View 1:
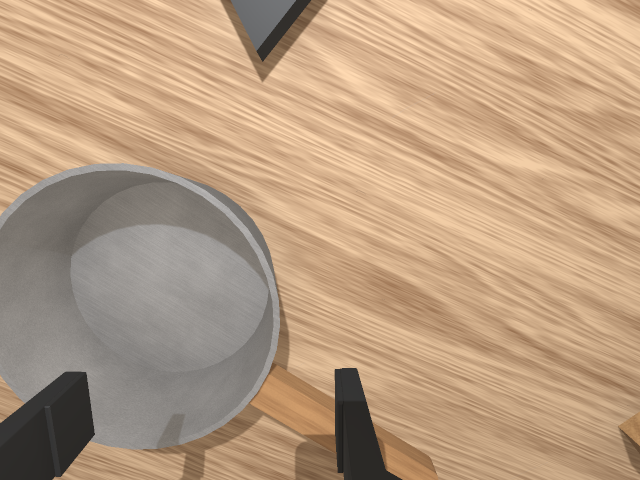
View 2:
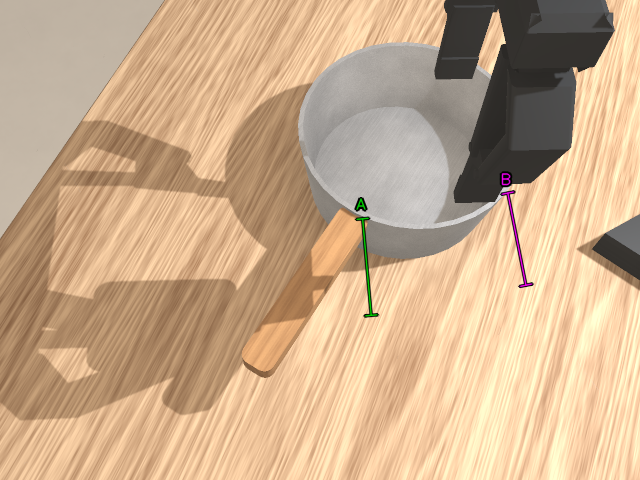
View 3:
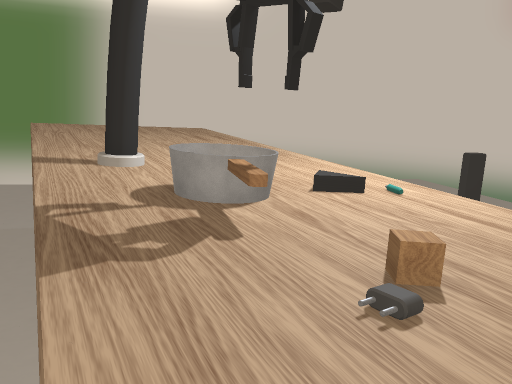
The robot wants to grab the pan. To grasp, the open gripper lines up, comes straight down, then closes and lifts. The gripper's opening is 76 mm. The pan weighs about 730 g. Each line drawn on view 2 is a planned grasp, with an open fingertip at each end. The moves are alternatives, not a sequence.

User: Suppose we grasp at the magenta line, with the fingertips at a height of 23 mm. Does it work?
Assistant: No.

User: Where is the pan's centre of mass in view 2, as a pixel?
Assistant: [399, 167]

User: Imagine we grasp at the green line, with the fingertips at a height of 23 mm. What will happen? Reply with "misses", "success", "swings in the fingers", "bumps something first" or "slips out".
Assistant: swings in the fingers
